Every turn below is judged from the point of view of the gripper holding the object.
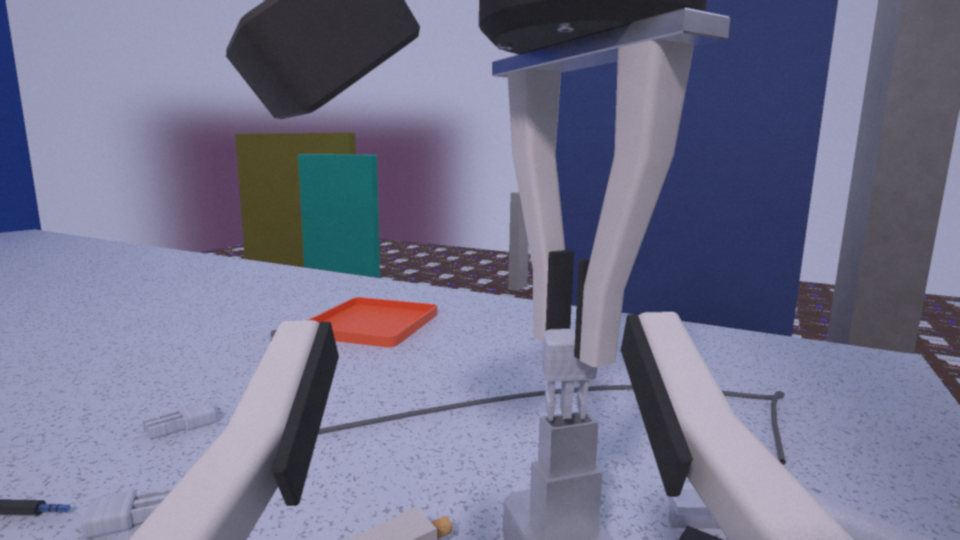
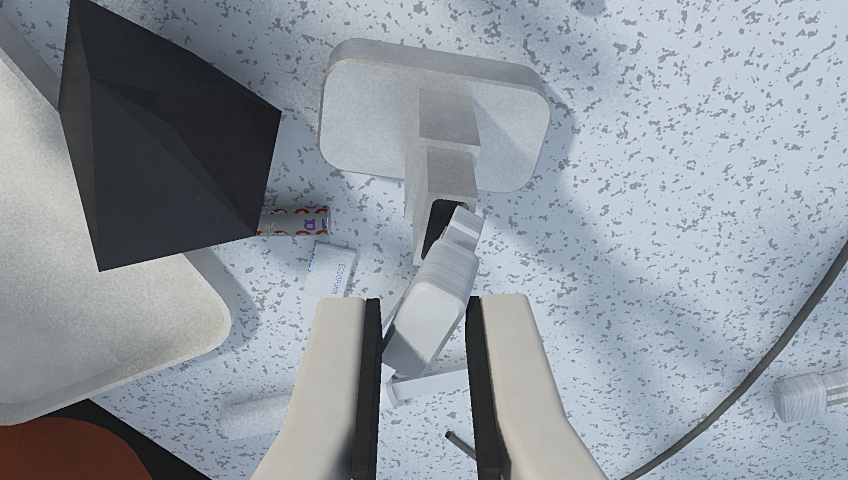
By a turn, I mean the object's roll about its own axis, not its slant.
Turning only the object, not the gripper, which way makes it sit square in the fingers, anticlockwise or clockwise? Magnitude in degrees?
26 degrees anticlockwise
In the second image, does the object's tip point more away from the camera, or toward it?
away
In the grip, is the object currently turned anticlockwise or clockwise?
clockwise
